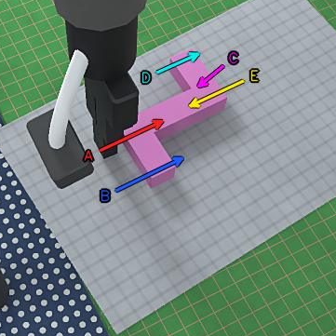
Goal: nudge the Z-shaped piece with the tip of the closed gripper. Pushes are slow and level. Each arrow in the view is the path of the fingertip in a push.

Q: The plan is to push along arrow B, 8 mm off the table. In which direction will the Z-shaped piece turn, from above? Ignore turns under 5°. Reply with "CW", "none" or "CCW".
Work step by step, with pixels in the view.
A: The push goes from (116, 190) to (181, 158).
In the view, it goes mostly right.
The center of mass is at (172, 116).
The push's line passes below the center of mass.
Pushing right, below the center of mass, turns it counterclockwise.
Answer: CCW
